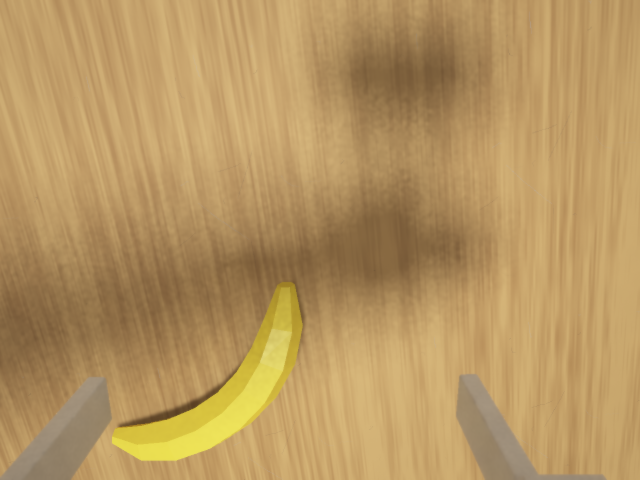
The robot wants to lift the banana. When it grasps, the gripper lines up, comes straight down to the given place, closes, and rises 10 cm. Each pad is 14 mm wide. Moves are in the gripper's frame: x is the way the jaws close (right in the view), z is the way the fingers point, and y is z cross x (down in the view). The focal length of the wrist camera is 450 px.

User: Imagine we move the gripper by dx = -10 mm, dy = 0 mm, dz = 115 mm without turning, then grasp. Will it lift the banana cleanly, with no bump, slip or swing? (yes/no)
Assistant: no

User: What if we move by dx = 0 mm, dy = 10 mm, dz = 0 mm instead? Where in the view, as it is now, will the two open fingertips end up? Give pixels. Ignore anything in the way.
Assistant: (115, 427) and (453, 424)

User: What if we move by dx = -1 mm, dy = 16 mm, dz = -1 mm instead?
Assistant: (115, 450) and (450, 447)

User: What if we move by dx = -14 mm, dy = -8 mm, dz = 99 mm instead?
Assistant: (171, 257) and (367, 255)

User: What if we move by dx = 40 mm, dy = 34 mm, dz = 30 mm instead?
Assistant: (274, 428) and (536, 426)

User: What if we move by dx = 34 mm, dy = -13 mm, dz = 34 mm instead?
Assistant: (252, 302) and (530, 300)

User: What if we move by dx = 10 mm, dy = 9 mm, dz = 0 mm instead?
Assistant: (150, 425) and (488, 422)

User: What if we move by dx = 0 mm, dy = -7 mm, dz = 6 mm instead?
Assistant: (118, 362) and (451, 359)

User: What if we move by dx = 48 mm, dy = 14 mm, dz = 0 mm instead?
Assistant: (287, 437) and (622, 435)
